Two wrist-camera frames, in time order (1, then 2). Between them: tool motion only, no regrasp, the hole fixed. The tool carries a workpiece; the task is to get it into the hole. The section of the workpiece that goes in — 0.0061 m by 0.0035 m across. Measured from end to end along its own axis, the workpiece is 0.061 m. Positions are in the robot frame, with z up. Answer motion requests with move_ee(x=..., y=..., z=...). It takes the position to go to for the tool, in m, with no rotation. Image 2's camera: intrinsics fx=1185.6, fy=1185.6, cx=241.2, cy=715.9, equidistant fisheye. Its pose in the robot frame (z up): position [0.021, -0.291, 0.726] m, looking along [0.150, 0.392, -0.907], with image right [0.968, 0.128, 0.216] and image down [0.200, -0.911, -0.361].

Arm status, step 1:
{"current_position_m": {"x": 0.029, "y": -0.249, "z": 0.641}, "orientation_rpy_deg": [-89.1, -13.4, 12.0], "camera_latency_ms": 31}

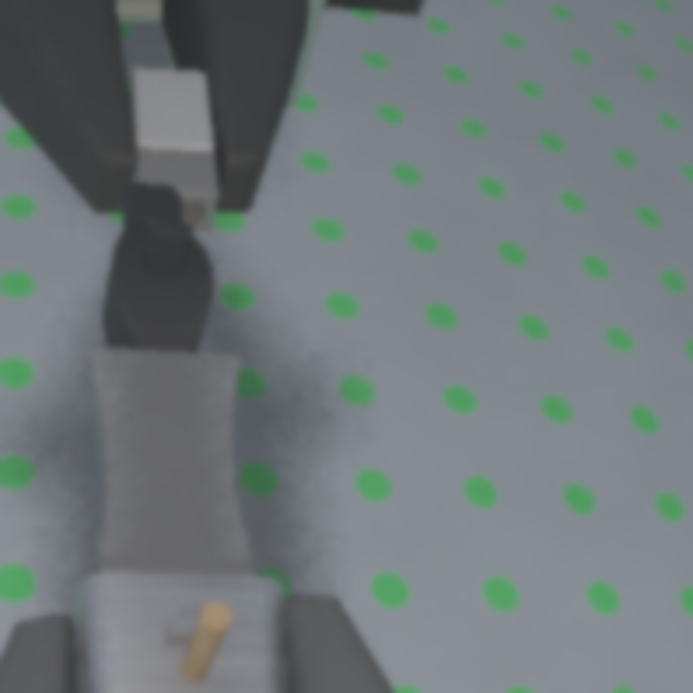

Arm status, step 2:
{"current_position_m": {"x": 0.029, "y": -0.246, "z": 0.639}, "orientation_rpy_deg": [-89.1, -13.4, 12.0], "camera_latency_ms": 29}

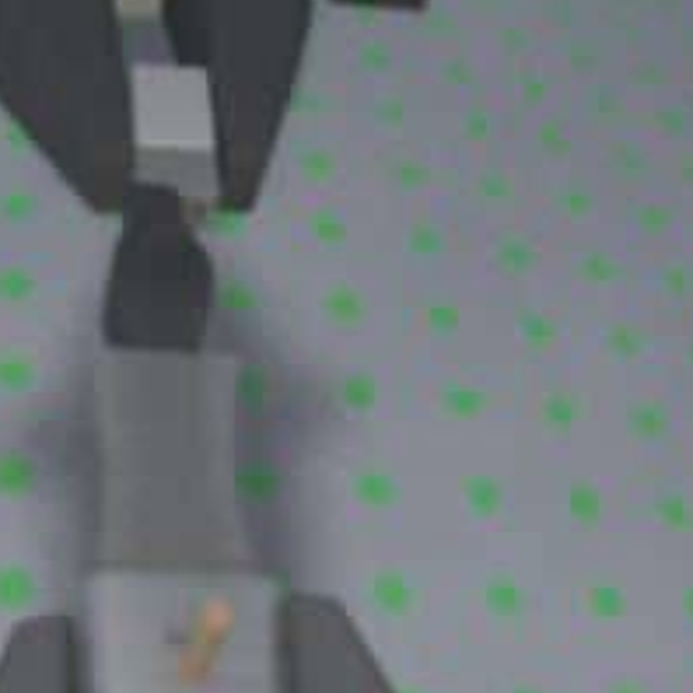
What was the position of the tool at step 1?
{"x": 0.029, "y": -0.249, "z": 0.641}
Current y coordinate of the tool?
-0.246
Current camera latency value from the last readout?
29 ms
